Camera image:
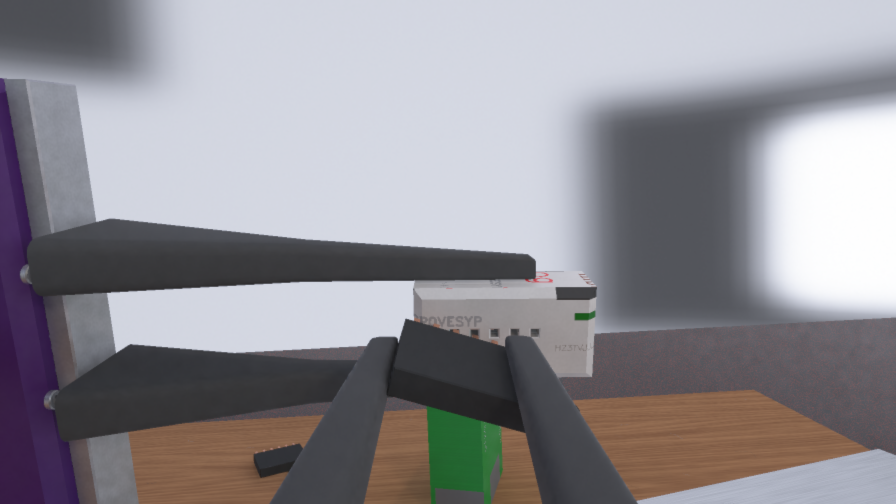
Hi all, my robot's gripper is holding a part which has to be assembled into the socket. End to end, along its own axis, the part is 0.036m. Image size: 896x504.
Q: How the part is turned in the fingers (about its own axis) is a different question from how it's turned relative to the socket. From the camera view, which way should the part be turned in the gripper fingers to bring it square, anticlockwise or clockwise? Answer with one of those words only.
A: anticlockwise

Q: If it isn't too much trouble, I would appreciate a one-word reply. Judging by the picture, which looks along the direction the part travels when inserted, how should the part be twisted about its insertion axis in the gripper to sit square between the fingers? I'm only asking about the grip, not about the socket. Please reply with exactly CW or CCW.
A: CCW

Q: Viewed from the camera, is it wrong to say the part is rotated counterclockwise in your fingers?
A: Yes

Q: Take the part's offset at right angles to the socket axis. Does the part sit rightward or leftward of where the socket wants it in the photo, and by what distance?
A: Leftward, 5 mm

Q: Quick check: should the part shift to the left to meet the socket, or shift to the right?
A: It should shift to the right.

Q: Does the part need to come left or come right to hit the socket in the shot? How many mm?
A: Right, 5 mm

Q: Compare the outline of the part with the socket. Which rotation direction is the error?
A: Clockwise

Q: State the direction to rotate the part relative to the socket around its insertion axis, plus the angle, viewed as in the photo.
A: counterclockwise, 17°

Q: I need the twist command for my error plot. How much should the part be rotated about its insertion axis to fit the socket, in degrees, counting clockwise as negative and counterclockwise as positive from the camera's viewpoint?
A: 17°
